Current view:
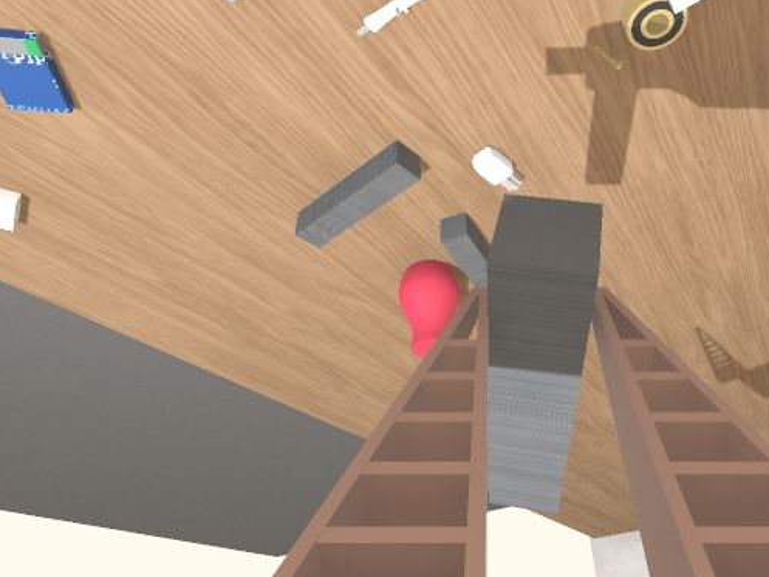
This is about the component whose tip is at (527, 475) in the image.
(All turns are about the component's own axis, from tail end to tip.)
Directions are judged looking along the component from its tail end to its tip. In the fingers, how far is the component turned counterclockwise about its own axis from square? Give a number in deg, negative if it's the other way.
-10
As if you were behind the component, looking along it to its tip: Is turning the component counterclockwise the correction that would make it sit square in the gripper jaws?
yes
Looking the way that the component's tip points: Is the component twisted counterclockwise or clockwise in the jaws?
clockwise
